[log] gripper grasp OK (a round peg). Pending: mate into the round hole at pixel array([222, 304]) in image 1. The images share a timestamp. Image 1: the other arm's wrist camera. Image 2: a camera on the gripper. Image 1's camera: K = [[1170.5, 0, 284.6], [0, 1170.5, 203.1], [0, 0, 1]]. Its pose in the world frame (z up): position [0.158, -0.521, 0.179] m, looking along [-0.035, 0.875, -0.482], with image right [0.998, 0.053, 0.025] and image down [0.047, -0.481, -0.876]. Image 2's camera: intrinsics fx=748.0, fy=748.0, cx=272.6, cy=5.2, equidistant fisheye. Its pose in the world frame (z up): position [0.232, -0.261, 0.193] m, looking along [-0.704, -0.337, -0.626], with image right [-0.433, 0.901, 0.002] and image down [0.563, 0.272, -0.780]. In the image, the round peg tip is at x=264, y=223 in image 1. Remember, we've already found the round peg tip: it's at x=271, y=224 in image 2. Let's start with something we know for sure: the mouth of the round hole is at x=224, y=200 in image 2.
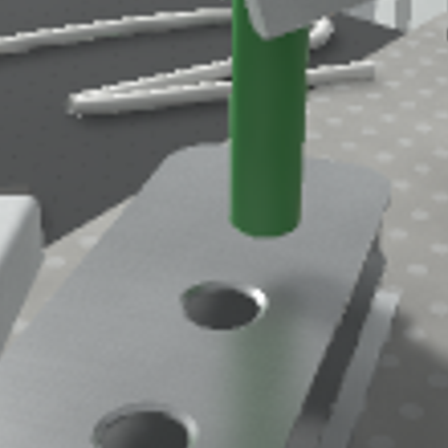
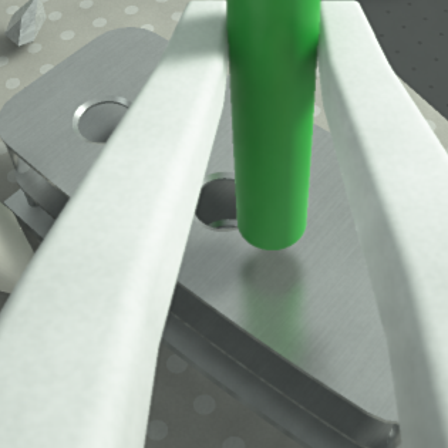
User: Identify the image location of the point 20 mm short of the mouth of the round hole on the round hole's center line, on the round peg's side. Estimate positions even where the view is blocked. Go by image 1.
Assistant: x=222, y=220
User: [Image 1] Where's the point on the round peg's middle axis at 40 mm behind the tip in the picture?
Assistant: x=270, y=47
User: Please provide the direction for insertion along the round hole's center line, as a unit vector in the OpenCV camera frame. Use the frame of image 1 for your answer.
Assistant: [-0.02, 0.88, 0.48]
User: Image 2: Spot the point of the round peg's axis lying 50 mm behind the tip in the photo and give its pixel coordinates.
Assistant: x=272, y=63
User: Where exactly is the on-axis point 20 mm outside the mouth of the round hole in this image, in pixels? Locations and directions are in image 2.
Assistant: x=219, y=148
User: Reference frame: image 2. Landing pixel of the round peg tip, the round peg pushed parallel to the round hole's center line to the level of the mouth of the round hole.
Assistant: x=271, y=248
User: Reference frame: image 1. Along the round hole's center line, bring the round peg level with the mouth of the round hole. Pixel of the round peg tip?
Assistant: x=263, y=263
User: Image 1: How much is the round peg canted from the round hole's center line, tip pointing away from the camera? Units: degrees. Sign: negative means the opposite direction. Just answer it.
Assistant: -0.4
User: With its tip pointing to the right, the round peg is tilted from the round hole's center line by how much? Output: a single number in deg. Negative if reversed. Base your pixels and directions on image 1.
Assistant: -0.7
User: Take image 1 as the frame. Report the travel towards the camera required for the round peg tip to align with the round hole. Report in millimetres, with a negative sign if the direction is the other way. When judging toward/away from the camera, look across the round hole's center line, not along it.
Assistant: 16
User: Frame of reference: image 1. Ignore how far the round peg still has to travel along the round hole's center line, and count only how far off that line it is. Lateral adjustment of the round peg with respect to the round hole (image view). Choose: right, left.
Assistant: Left
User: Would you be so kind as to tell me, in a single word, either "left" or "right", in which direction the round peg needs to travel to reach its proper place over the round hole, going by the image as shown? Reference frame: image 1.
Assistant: left
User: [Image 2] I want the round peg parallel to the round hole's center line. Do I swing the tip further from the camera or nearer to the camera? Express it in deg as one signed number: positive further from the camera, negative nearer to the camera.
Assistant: -0.8
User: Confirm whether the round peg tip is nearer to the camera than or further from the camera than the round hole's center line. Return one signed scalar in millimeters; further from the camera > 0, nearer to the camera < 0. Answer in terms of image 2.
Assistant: -15
